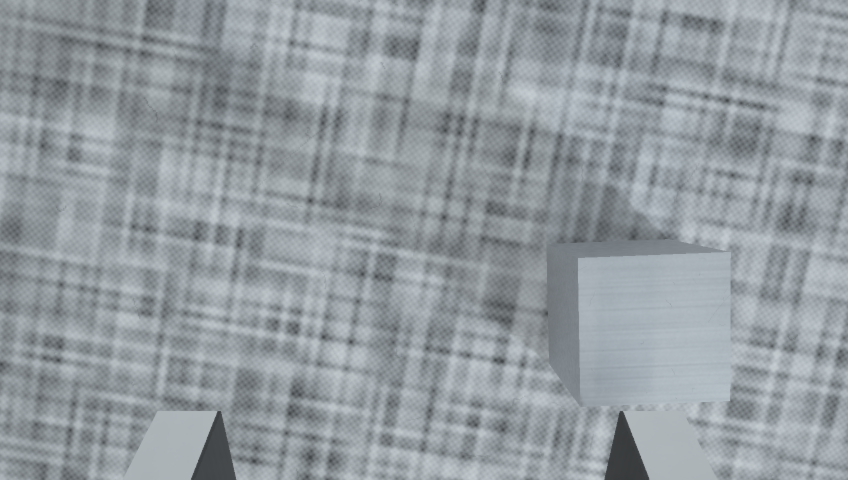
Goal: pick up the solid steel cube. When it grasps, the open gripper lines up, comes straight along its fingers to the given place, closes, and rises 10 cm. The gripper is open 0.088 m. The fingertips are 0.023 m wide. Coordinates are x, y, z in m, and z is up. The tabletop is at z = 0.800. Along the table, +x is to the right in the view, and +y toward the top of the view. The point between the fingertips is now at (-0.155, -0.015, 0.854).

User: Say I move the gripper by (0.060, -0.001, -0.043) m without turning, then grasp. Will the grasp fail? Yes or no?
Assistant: No

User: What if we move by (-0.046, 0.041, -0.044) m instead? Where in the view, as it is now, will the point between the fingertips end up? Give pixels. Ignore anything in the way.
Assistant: (267, 249)

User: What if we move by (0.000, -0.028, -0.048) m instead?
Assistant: (420, 468)
